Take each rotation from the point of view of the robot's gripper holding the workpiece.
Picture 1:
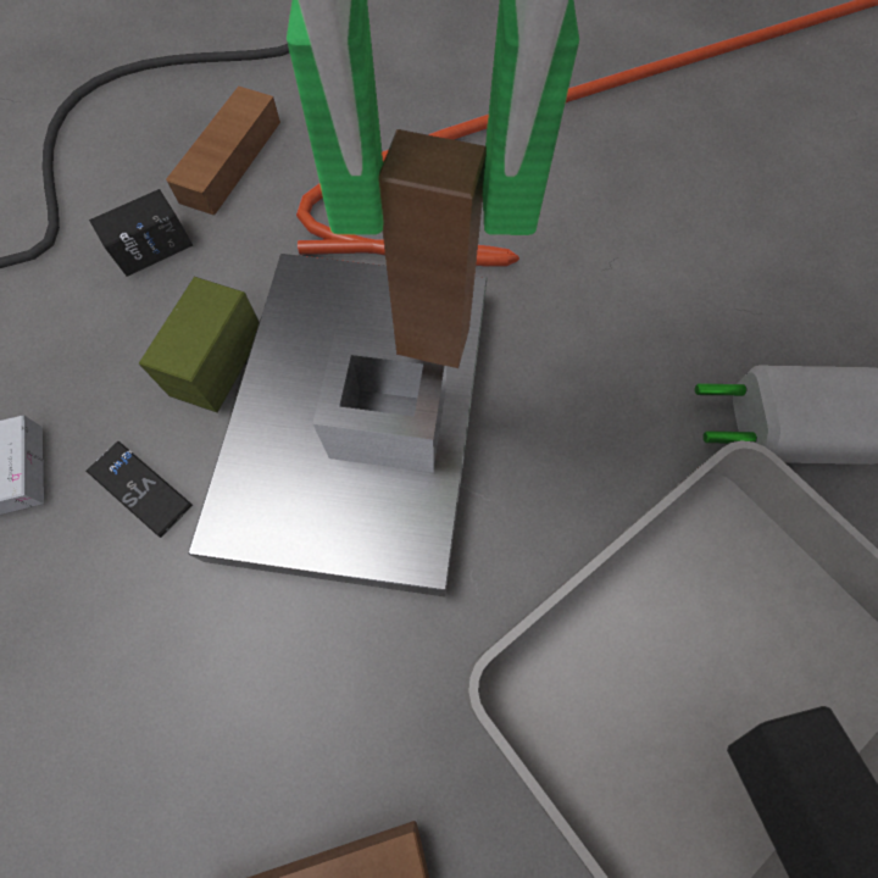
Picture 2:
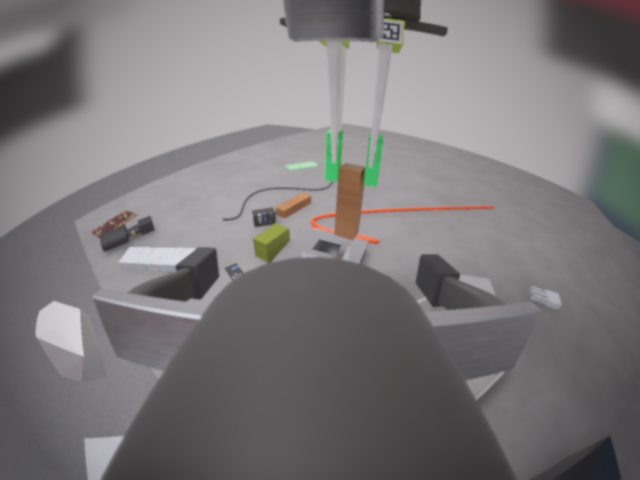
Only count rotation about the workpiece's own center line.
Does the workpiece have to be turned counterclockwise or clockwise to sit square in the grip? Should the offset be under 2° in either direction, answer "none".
counterclockwise

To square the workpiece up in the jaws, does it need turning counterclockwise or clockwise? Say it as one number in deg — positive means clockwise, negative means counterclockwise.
-15
